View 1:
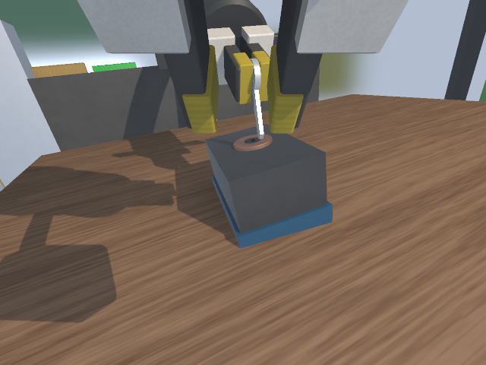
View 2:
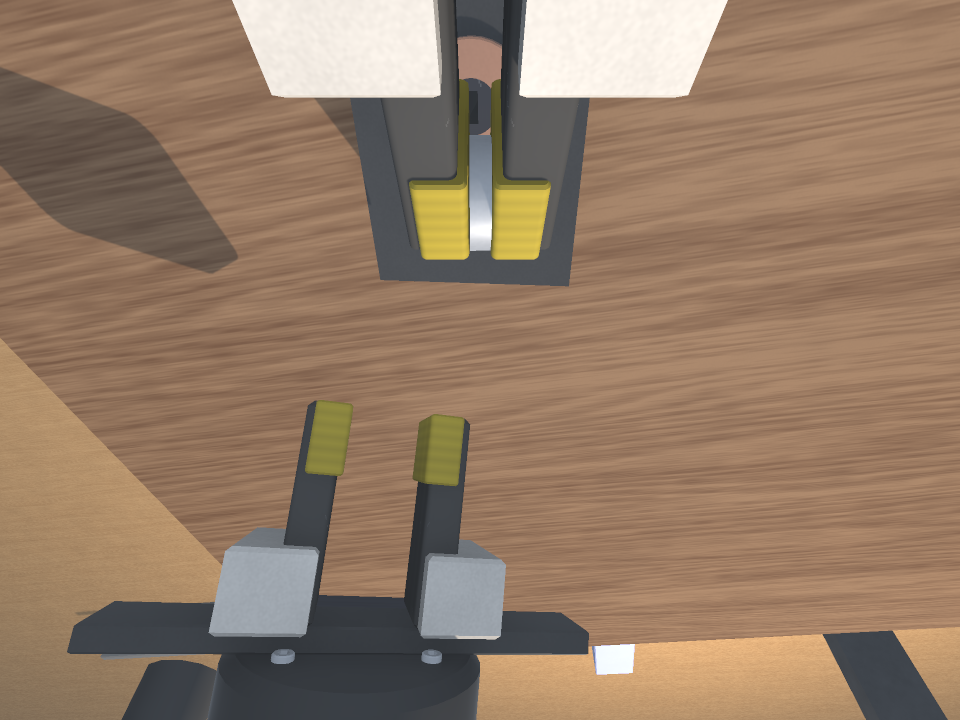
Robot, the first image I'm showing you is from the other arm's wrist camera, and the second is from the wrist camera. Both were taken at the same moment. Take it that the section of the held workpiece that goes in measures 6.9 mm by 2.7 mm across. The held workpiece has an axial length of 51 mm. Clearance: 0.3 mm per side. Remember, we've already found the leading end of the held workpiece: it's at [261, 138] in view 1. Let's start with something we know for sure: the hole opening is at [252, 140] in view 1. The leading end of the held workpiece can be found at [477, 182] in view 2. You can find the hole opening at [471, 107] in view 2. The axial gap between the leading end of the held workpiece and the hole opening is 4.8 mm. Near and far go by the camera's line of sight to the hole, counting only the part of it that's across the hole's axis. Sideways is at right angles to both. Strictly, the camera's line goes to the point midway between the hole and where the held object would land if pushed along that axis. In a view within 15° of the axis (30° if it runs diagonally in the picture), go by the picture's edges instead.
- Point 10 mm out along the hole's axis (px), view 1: [250, 127]
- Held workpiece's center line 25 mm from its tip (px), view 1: [256, 101]
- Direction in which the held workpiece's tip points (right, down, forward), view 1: [0.14, 0.97, 0.19]
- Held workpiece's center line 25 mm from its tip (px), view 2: [478, 189]
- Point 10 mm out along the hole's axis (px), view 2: [466, 116]
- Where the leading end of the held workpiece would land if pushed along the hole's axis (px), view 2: [479, 176]
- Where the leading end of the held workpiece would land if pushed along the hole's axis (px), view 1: [262, 145]
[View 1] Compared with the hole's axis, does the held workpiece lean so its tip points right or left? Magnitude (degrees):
2° left
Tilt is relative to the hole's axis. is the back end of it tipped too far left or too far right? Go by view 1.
right
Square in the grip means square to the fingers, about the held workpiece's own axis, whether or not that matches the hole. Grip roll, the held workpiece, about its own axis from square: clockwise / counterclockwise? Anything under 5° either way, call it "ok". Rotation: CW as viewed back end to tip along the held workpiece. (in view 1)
ok
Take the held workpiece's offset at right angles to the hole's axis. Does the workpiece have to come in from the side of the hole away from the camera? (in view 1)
No
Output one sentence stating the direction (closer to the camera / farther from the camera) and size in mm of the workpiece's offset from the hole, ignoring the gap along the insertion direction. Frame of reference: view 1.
The workpiece is 15.6 mm closer to the camera.
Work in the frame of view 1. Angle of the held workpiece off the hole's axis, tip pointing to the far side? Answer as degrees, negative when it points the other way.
-16
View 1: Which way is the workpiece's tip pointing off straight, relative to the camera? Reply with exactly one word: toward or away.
toward
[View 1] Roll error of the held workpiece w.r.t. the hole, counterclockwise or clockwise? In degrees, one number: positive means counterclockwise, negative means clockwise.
0
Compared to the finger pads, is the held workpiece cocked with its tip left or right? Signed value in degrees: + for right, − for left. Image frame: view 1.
-1
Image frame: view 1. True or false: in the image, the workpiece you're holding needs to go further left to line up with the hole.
True
